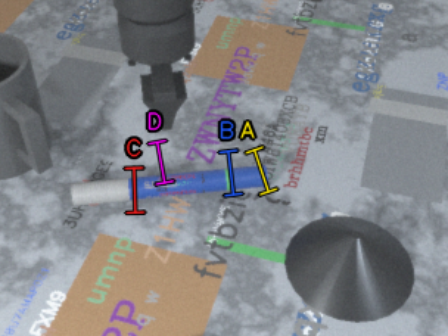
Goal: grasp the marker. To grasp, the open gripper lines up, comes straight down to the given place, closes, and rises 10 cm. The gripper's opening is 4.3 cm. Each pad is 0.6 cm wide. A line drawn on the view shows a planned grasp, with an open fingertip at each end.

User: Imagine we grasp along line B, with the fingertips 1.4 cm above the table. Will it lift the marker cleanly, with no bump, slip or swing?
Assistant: No
